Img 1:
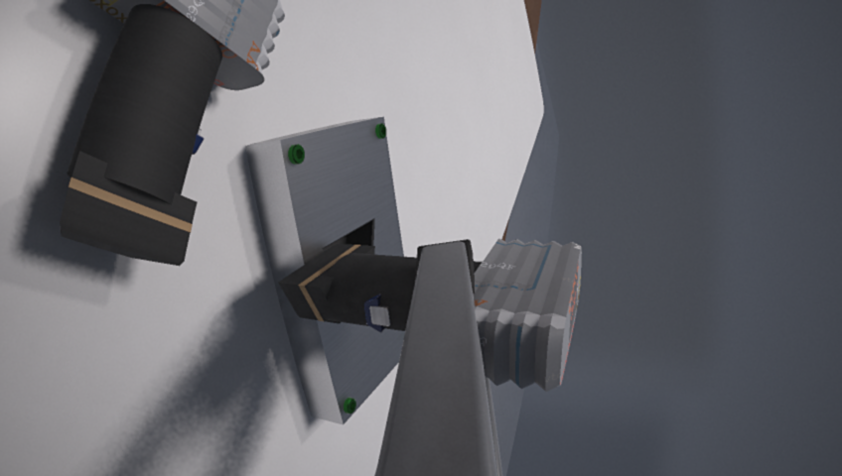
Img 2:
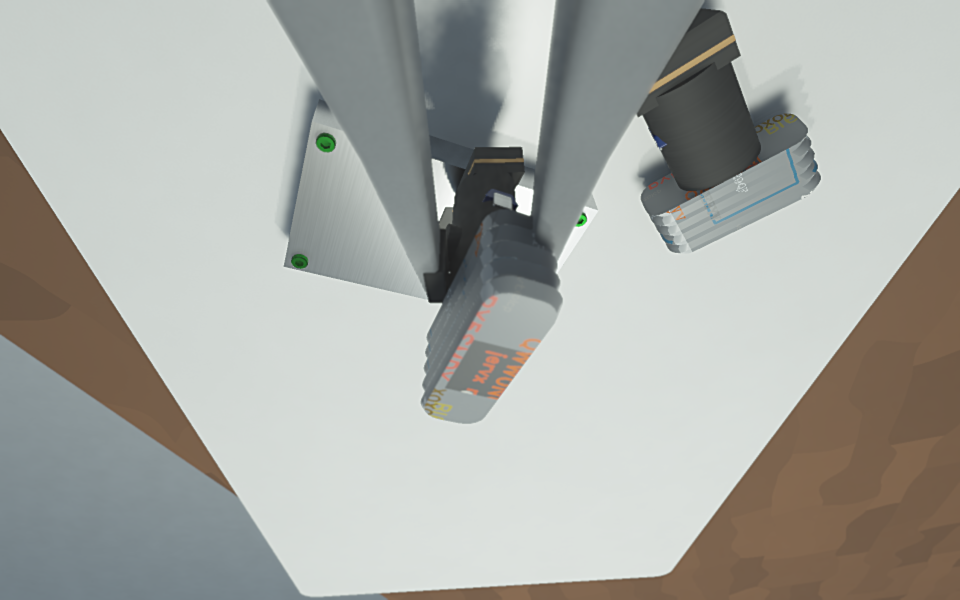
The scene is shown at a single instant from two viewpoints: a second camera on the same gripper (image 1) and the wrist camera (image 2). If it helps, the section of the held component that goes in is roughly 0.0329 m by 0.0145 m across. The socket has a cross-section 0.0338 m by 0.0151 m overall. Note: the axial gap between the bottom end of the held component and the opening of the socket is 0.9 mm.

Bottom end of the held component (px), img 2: [483, 177]
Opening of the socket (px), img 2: [455, 235]
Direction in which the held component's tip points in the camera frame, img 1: [-0.92, -0.05, 0.39]

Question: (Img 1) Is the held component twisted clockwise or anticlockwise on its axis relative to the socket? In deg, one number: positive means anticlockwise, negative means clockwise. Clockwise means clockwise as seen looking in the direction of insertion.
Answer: 1
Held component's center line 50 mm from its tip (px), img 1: [461, 297]
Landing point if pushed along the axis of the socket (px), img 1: [309, 282]

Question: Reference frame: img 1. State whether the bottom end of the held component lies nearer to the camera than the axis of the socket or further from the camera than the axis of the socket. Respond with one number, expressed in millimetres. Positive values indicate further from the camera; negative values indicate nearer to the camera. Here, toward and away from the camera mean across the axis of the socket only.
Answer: -25.6

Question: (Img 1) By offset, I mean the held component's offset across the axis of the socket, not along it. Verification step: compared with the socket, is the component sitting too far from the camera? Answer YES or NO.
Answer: NO

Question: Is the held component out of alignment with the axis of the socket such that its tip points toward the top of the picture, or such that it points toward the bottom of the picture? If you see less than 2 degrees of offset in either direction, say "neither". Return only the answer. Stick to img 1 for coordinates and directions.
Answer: neither

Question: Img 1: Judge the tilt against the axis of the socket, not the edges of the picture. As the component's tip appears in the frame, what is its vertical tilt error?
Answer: Tip tilted up
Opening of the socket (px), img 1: [354, 252]
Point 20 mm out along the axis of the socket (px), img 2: [457, 270]

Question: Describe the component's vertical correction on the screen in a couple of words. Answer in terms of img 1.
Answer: Move it up

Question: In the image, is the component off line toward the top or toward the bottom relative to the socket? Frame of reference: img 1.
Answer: Toward the bottom
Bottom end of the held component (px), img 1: [311, 282]

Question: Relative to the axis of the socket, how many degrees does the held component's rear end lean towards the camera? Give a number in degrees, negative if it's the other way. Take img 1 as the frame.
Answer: -4

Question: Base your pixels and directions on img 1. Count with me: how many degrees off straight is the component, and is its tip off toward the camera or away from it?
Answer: 4 degrees, toward the camera.
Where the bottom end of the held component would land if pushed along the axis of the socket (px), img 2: [483, 176]
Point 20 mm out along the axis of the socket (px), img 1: [402, 254]

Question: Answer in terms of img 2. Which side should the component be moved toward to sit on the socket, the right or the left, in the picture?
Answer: left
